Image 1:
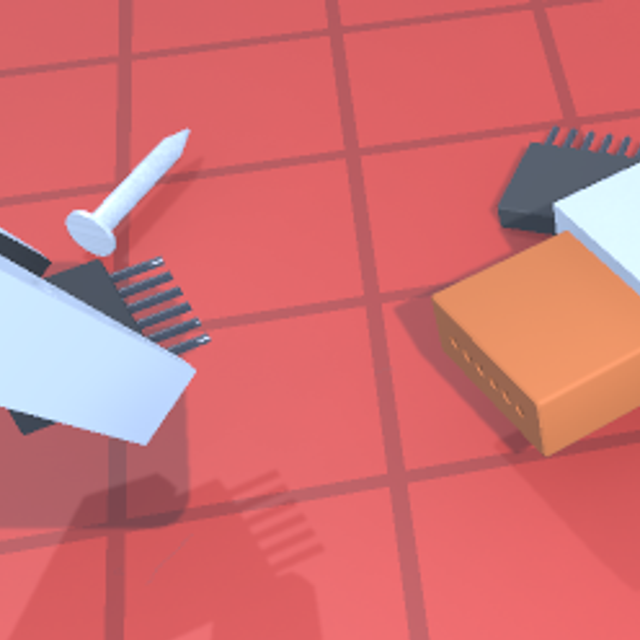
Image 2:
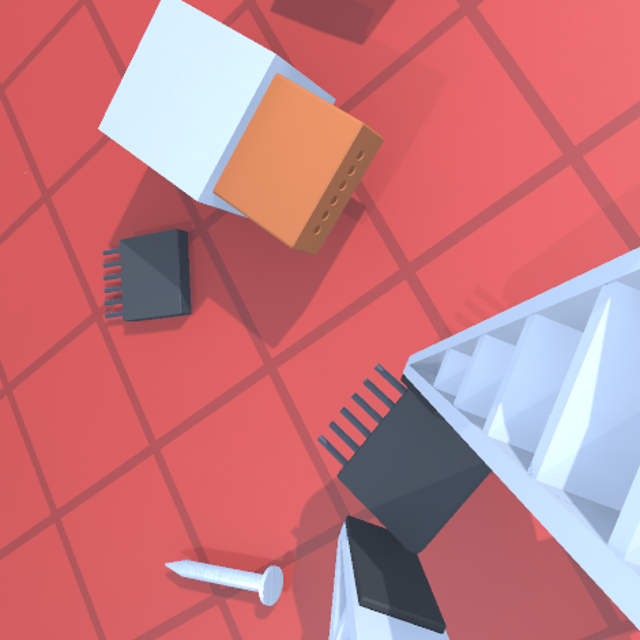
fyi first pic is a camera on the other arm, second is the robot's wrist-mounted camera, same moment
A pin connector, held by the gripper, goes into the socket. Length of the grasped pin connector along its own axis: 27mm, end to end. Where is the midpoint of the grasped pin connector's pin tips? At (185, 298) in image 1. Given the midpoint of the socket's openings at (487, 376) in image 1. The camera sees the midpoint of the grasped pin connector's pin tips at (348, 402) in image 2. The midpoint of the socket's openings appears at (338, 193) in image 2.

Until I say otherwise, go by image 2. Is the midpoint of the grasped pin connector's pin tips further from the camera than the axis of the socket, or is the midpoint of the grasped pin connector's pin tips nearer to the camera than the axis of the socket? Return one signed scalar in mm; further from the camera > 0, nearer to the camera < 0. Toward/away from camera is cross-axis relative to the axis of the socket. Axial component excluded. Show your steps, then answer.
Image 2: leading end at (348, 402), socket at (338, 193)
Image 1: leading end at (185, 298), socket at (487, 376)
Let g be the gap along the axis, d the offset away from image 2's camera, and s the offset downward in image 2
s ≈ 32.2 mm
In image 2 it looks 21.9 mm out along the axis: 0.87 g + 0.49 d - 0.06 s = 21.9
In image 1 it looks -28.7 mm across the axis (down is positive): 0.55 d - 0.84 s = -28.7
Solving: g = 29.1 mm, d = -3.0 mm
Answer: -3.0
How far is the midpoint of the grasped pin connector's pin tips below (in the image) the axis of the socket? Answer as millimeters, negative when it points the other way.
32.2
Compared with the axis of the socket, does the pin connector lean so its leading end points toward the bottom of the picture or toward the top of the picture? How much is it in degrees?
5 degrees up
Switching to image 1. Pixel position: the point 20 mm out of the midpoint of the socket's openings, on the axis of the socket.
(365, 438)
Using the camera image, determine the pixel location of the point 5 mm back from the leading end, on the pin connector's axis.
(151, 310)
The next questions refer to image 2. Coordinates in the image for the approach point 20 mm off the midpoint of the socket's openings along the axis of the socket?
(414, 241)
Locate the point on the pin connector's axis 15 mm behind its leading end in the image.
(406, 458)
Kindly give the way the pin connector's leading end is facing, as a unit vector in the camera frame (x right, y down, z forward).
[-0.69, -0.62, 0.37]
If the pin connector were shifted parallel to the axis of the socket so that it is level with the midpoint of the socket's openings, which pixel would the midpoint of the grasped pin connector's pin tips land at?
(241, 317)
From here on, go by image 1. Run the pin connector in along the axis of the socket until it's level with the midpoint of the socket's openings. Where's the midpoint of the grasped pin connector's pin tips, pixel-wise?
(367, 216)
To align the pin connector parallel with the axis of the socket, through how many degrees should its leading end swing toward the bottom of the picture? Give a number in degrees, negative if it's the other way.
-4
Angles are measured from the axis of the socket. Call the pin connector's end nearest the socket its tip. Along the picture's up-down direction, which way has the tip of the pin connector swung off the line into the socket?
Downward
